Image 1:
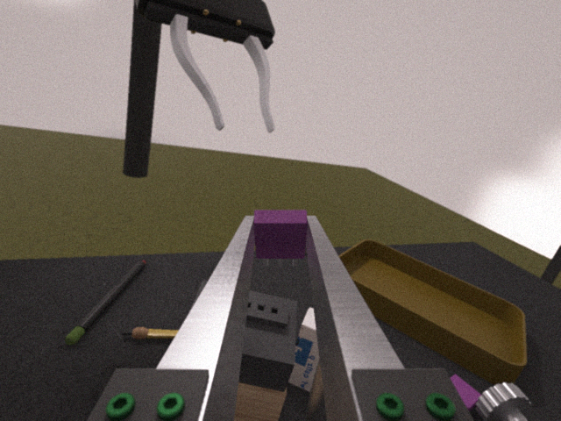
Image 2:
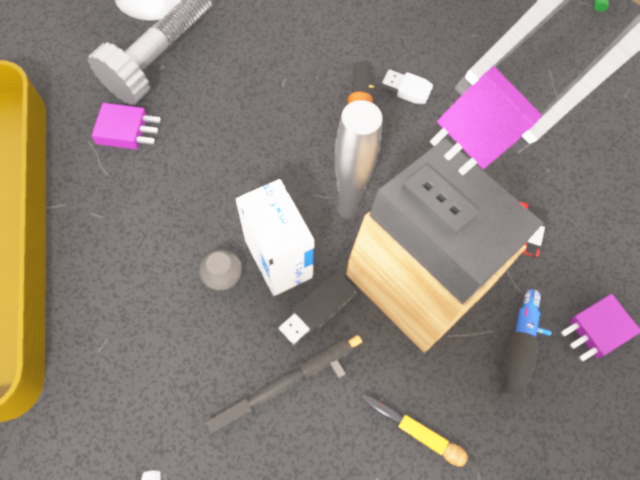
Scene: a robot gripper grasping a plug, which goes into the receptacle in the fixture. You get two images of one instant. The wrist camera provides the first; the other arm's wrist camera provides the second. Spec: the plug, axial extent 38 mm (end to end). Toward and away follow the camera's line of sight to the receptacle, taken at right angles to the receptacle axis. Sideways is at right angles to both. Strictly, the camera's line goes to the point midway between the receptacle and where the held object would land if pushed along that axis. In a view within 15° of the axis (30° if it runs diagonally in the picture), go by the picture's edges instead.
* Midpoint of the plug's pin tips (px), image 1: [280, 264]
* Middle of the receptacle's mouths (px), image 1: [261, 307]
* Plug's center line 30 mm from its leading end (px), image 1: [280, 227]
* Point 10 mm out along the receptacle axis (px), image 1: [264, 294]
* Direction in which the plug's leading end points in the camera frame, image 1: [0.00, 0.72, 0.70]
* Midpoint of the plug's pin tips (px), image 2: [447, 156]
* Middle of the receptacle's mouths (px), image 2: [441, 197]
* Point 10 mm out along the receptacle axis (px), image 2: [448, 184]
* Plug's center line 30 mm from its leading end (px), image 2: [499, 108]
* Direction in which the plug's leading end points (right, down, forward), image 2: [-0.45, 0.47, 0.76]
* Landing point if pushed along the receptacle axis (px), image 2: [427, 196]
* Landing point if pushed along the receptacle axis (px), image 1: [269, 303]
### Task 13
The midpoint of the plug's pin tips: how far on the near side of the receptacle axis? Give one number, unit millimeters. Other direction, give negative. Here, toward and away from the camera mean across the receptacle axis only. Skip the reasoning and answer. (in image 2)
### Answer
3
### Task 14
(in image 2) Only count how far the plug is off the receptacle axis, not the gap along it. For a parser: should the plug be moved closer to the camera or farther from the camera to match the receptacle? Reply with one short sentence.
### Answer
It should be moved farther from the camera.
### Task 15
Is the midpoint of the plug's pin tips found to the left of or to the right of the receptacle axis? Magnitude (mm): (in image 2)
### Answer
Left, 6 mm
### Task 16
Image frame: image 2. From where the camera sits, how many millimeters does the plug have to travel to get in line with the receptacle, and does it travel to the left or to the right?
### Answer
6 mm, to the right
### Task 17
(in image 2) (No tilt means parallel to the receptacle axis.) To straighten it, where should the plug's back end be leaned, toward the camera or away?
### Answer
It should be leaned toward the camera.
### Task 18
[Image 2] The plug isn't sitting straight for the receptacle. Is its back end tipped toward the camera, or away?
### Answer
Away
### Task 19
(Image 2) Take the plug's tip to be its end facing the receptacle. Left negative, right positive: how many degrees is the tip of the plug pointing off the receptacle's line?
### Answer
-16°
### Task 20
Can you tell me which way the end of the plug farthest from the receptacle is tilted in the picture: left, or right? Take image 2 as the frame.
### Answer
Right
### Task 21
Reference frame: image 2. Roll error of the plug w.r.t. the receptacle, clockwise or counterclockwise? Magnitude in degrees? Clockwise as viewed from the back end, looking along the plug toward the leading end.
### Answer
Counterclockwise, 6°
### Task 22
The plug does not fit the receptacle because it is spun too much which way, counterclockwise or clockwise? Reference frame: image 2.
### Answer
counterclockwise
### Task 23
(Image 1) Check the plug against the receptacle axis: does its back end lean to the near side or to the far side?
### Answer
Near side
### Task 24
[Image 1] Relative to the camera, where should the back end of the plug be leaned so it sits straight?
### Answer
Away from the camera
